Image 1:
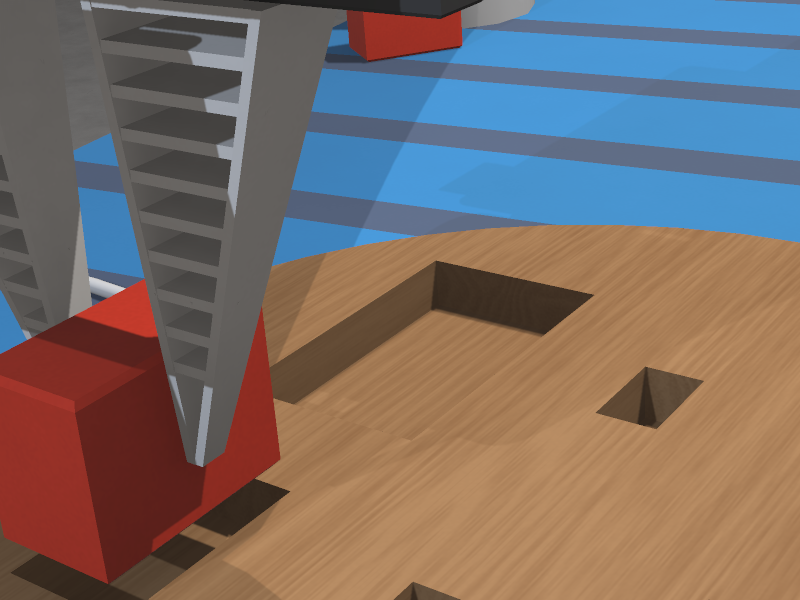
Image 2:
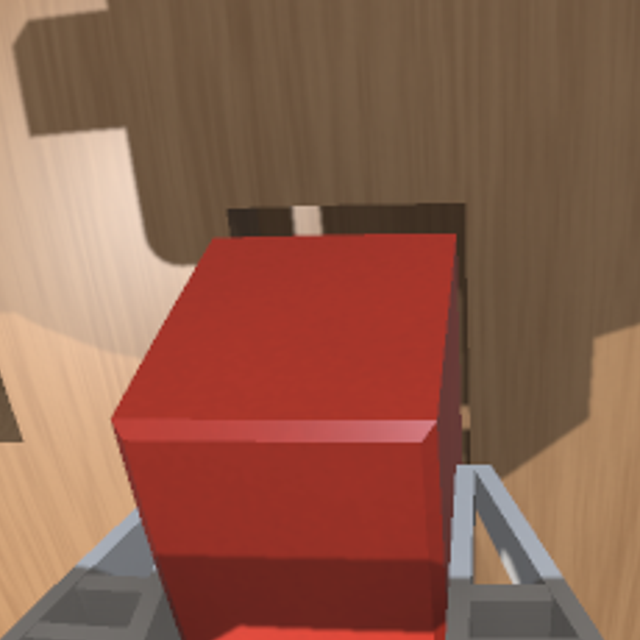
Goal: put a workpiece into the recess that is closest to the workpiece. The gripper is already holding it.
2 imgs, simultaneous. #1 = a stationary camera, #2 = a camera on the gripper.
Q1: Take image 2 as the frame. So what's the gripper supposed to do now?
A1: It's lined up and straight, so guide it straight in.
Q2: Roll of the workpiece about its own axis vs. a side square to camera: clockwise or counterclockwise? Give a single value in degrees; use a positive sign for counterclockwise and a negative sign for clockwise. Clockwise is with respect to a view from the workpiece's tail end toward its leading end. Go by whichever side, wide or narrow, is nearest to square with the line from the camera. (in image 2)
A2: 16
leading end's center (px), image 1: [148, 502]
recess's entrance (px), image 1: [155, 530]
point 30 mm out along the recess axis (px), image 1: [122, 344]
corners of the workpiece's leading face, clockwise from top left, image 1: [15, 541], [180, 433], [272, 465], [109, 583]
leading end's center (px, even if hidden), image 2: [350, 400]
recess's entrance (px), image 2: [358, 373]
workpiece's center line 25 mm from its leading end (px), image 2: [306, 602]
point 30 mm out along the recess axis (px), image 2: [310, 605]
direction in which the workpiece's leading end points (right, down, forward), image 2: [0.01, -0.59, 0.80]
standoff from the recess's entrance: 5 mm
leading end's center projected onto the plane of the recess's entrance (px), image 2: [357, 369]
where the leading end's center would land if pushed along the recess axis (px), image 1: [153, 532]
